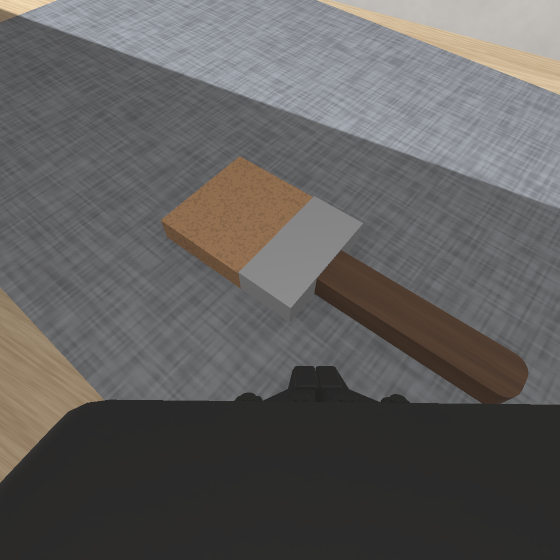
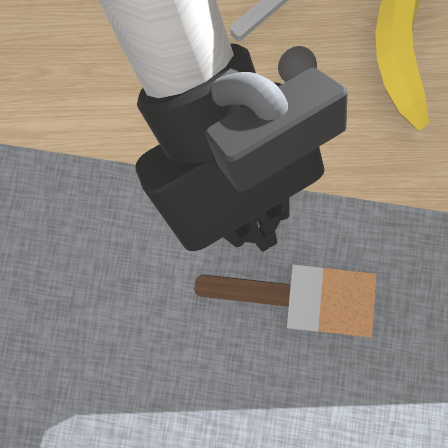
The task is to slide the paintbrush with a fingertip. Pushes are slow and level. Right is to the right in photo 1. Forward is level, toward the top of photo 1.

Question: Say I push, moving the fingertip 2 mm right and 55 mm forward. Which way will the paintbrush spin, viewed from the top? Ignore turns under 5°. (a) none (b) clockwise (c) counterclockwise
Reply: a

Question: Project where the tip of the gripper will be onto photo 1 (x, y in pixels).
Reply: [312, 257]

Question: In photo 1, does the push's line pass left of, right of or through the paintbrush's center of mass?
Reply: Through it
